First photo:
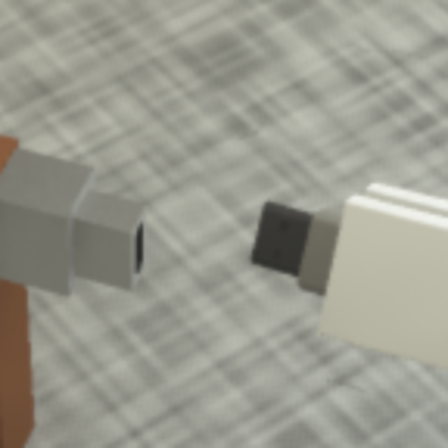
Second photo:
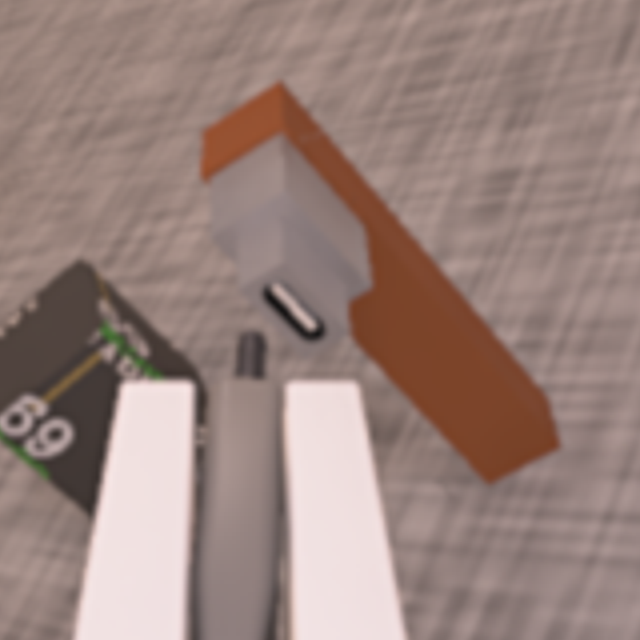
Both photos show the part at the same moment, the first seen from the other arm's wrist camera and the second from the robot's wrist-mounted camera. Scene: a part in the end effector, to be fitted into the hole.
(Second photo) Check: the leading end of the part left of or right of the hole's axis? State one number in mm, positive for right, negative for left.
-4.0
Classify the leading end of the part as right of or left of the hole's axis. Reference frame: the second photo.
left
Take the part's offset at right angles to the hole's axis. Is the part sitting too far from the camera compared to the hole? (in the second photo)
No
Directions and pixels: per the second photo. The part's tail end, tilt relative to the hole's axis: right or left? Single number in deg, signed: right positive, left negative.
-3
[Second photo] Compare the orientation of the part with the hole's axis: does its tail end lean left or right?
left
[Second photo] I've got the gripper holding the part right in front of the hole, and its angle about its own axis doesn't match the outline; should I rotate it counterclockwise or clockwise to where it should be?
Rotate it 37° counterclockwise.
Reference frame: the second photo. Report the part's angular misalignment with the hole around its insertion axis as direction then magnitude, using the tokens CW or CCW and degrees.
CW 37
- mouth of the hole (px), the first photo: [139, 248]
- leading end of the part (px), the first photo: [258, 232]
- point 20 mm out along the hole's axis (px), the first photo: [286, 287]
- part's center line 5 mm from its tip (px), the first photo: [295, 242]
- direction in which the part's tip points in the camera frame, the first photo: [-0.94, -0.24, 0.25]
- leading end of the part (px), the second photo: [252, 365]
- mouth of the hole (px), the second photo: [294, 312]
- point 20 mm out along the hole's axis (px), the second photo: [302, 457]
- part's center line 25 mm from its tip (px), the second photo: [235, 594]
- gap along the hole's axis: 15.8 mm
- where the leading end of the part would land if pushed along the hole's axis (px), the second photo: [250, 254]
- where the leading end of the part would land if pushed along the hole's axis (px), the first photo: [141, 200]
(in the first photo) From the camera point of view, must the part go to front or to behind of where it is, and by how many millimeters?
To behind, 5.7 mm
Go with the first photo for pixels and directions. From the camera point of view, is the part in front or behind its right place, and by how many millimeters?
In front, 5.7 mm
